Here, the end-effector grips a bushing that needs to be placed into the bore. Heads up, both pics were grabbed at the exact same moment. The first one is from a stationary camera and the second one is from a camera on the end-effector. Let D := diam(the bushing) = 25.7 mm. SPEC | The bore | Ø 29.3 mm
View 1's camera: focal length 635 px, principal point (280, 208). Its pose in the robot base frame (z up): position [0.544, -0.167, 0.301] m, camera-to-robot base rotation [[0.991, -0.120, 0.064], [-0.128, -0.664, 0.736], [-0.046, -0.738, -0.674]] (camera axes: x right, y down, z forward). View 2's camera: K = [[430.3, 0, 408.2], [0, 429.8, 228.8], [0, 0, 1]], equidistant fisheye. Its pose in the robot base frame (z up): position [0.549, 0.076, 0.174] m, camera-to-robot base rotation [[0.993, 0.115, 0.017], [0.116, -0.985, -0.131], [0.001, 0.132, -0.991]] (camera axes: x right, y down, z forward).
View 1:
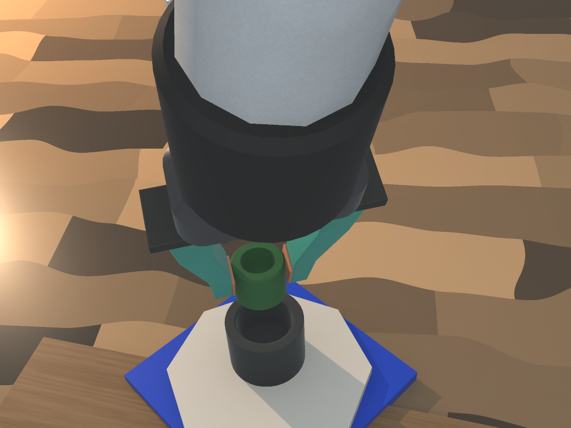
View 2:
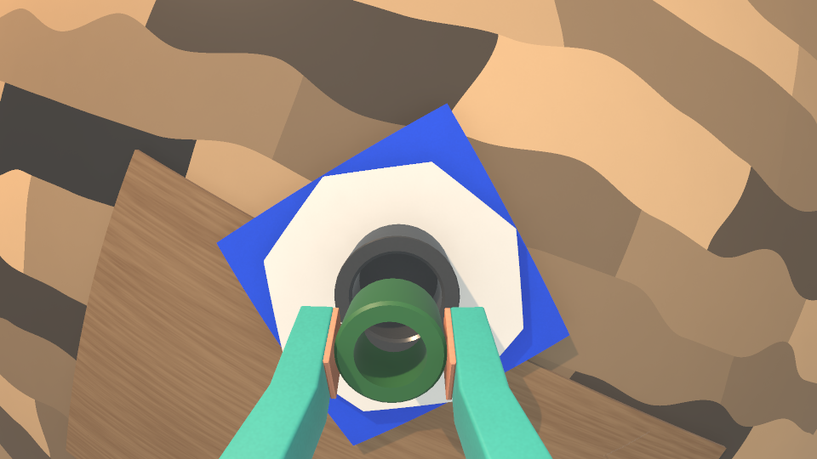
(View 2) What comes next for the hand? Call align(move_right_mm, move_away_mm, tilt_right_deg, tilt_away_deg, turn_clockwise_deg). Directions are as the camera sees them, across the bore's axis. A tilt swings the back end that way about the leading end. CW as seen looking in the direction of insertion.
align(0.3, -0.3, 0, 0, 0)

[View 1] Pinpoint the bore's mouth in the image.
(264, 318)

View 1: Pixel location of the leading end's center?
(260, 289)

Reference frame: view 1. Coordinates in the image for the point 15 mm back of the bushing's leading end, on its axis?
(258, 268)

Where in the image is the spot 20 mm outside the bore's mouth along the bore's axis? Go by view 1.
(261, 293)

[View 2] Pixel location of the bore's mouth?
(396, 298)

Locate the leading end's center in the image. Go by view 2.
(393, 324)

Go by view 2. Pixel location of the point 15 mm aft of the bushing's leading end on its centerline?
(391, 345)

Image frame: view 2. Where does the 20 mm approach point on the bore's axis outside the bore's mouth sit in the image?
(395, 319)

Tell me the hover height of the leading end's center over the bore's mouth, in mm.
23.5

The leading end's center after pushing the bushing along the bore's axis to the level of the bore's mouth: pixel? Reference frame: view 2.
(395, 299)

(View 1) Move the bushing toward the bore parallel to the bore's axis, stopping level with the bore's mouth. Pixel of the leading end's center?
(263, 319)
